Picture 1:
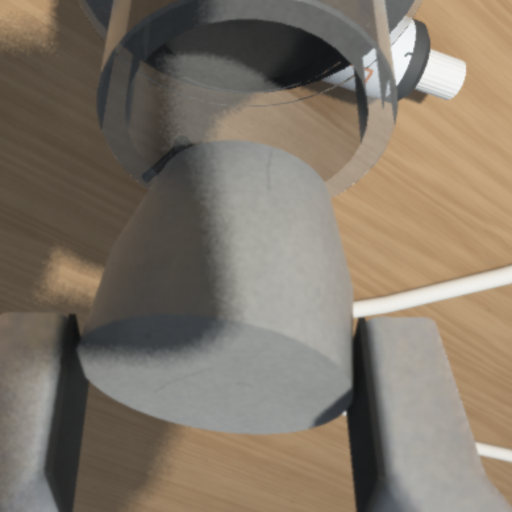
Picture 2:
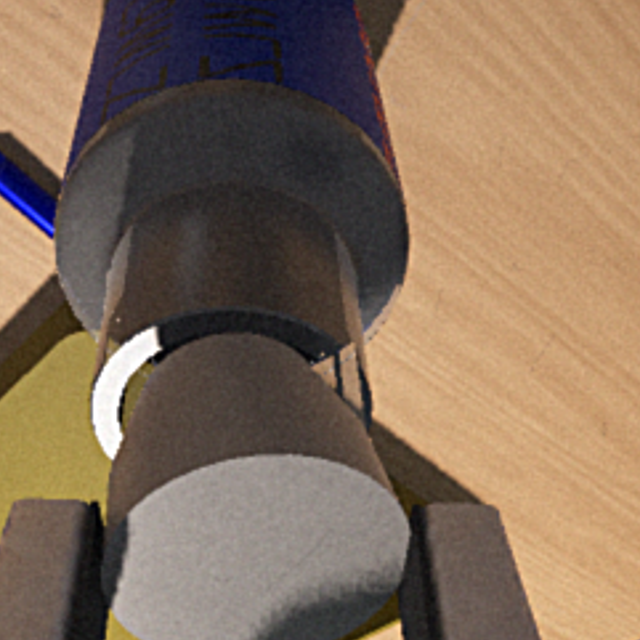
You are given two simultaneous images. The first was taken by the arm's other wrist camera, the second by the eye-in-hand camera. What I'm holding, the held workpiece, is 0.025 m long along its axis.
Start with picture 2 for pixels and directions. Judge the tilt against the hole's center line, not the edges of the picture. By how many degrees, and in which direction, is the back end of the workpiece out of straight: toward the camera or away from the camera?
6°, toward the camera
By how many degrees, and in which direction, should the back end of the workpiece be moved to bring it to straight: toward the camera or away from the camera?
6°, away from the camera
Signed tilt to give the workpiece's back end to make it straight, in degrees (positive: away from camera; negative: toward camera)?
+6°
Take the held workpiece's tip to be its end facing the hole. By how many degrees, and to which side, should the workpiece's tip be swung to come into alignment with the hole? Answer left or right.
7 degrees, right
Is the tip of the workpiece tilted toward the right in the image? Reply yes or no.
no
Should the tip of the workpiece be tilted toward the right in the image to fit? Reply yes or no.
yes
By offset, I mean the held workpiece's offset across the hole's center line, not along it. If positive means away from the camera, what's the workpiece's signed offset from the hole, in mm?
-7.3 mm
